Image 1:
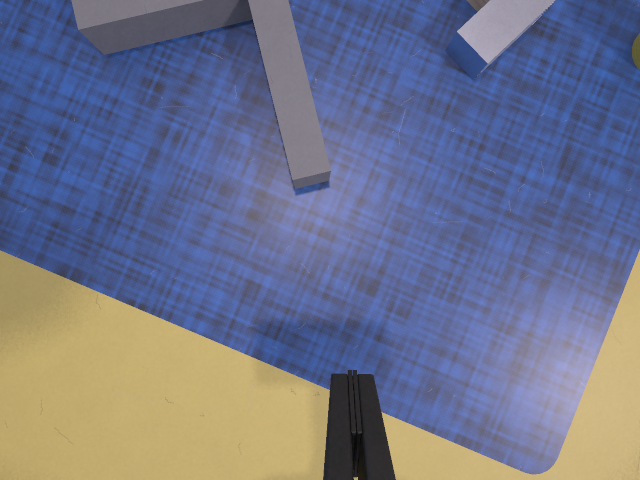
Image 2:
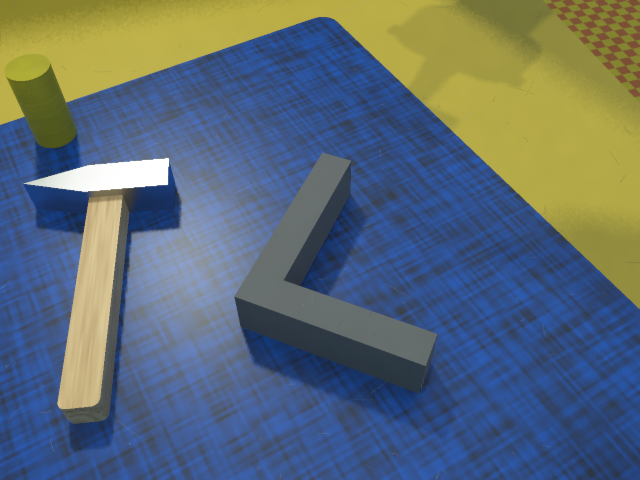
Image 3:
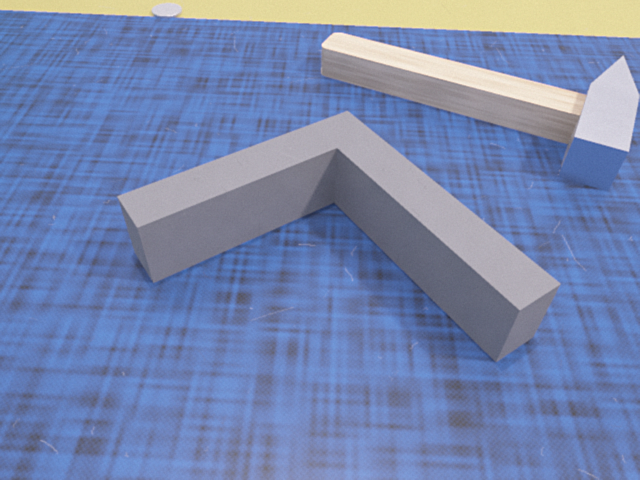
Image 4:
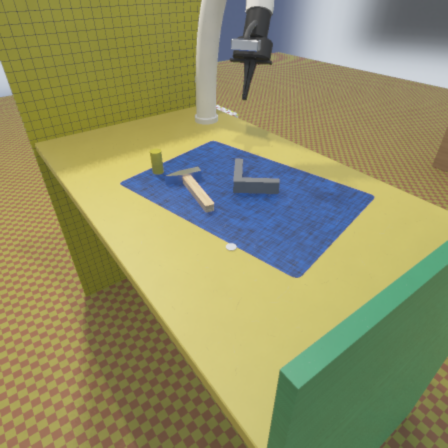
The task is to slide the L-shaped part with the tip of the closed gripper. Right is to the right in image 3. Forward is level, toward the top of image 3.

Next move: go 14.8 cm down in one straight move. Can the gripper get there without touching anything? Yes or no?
Yes
